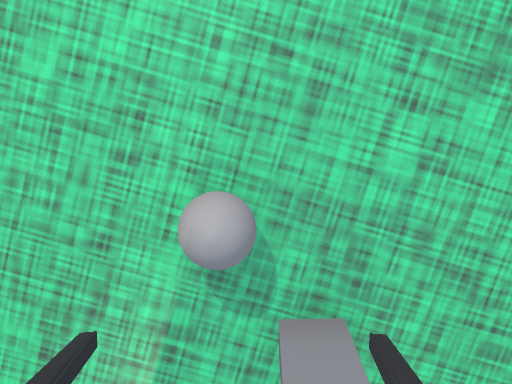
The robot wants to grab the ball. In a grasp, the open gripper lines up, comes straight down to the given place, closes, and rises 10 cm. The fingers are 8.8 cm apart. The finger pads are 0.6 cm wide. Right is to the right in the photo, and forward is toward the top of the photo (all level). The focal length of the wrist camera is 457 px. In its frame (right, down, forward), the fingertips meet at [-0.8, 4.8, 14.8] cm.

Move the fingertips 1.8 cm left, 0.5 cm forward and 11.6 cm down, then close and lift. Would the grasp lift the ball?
Yes

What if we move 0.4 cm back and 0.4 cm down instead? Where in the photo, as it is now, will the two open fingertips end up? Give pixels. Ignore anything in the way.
[102, 343] and [365, 345]

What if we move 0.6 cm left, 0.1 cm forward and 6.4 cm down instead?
[135, 269] and [325, 269]
